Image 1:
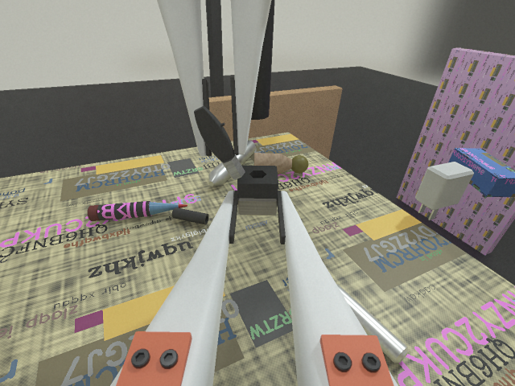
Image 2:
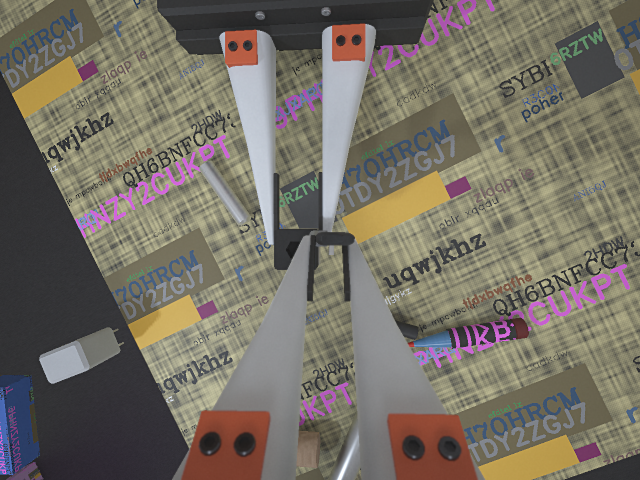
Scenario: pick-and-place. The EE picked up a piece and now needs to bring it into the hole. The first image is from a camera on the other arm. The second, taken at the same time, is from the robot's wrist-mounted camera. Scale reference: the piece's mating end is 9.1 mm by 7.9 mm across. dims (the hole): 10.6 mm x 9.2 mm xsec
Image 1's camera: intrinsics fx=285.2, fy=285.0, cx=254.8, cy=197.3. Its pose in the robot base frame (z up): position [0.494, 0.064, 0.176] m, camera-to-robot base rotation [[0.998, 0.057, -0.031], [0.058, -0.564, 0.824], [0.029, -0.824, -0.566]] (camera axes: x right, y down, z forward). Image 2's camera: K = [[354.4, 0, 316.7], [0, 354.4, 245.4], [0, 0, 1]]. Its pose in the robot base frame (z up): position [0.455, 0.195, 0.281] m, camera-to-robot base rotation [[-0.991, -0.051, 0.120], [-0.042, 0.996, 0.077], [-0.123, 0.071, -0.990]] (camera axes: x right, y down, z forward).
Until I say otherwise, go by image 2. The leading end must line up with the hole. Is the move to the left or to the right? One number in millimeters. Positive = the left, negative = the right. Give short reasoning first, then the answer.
Leading end at (314, 238), hole at (295, 249)
Gap along the axis ≈ 2.9 mm
Pushed straight in, it lands at (315, 238)
Its miss has a component of 20.4 px to the right
Scale that way ≈ 1.83 px/mm
Offset = 20.4 / 1.83 = 11.1 mm
Answer: 11.1
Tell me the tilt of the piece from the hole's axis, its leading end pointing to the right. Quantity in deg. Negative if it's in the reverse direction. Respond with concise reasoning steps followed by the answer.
Leading end at (314, 238)
30 mm back along its center line: (337, 238)
If it were straight, that would be at (307, 242)
The difference has a component of 28.8 px to the right
At about 2.22 px/mm, that's 28.8 / 2.22 = 13.0 mm
Its back end leans asin(13.0 / 30) = 26° that way, so its leading end points to the left
Answer: -26
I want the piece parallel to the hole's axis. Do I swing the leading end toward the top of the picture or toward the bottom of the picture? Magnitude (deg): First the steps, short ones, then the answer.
Leading end at (314, 238)
30 mm back along its center line: (337, 238)
If it were straight, that would be at (307, 242)
The difference has a component of 3.0 px toward the top of the picture
At about 2.23 px/mm, that's 3.0 / 2.23 = 1.3 mm
Its back end leans asin(1.3 / 30) = 2° that way, so its leading end points toward the bottom of the picture
Answer: Up, 2°
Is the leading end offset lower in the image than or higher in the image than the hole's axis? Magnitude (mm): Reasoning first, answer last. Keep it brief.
Leading end at (314, 238), hole at (295, 249)
Gap along the axis ≈ 2.9 mm
Pushed straight in, it lands at (315, 238)
Its miss has a component of 12.0 px toward the top of the picture
Scale that way ≈ 1.85 px/mm
Offset = 12.0 / 1.85 = 6.5 mm
Answer: Higher, 6.5 mm
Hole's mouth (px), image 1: (257, 174)
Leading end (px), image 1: (238, 175)
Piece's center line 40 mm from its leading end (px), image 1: (201, 112)
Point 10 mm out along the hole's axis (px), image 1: (258, 158)
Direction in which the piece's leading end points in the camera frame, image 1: [0.43, 0.73, 0.54]
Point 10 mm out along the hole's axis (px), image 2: (292, 251)
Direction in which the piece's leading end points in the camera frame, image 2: [-0.34, -0.03, 0.94]
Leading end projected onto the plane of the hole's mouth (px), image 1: (238, 179)
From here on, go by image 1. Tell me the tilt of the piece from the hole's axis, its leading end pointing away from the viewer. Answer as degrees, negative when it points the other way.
2
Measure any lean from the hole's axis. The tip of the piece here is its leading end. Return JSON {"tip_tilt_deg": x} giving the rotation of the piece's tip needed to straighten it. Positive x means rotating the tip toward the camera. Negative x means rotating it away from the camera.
{"tip_tilt_deg": 2}
